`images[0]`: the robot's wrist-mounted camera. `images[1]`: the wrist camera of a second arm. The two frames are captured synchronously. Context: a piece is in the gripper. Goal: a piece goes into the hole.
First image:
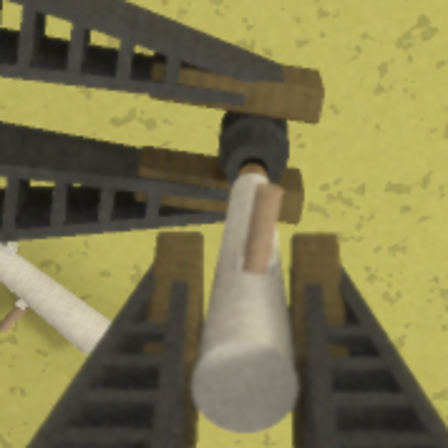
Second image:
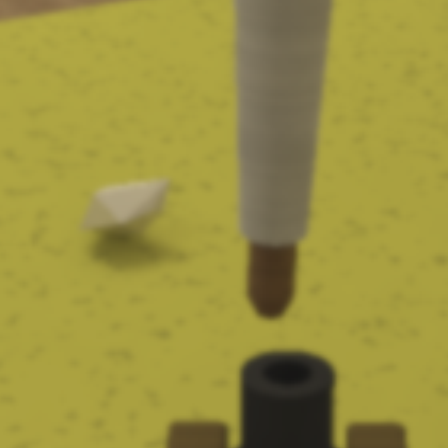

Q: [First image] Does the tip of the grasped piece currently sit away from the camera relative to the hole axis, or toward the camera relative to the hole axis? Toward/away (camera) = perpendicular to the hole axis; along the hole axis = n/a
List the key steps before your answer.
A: The first image: tip at (252, 173), hole at (253, 171)
The second image: tip at (269, 312), hole at (287, 372)
Let g be the gap along the axis, d the offset away from the first image's camera, and s the offset to the right in the first image
s ≈ -0.1 mm
In the first image it looks 0.4 mm out along the axis: 0.31 g + 0.95 d = 0.4
In the second image it looks 5.3 mm out along the axis: 0.87 g + 0.07 d + 0.48 s = 5.3
Solving: g = 6.3 mm, d = -1.6 mm
So: Toward
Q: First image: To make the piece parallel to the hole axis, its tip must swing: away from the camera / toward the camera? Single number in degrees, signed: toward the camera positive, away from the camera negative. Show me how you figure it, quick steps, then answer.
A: If it were straight, the piece would be seen about 18° from end-on
It's seen about 20° from end-on
Its tail end leans 20 - 18 = 2° away from the camera, so its tip points toward the camera
So: -2
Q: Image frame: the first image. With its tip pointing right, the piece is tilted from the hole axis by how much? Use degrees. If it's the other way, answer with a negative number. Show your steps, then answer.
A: Tip at (252, 173)
50 mm back along its center line: (247, 315)
If it were straight, that would be at (250, 301)
The difference has a component of 2.6 px left
At about 8.09 px/mm, that's 2.6 / 8.09 = 0.3 mm
Its tail end leans asin(0.3 / 50) = 0° that way
So: 0
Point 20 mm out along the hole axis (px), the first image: (252, 214)
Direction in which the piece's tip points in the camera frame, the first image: [0.04, -0.49, 0.87]
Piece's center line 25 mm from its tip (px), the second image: (281, 39)
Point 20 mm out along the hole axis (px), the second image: (289, 168)
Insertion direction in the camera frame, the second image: [-0.01, 0.82, 0.58]
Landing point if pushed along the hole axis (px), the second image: (269, 374)
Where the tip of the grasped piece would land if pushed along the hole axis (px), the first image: (252, 161)
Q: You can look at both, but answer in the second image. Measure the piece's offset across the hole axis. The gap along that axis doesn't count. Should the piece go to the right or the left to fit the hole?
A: It should go to the right.
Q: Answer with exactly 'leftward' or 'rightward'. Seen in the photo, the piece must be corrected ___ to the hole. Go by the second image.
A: rightward
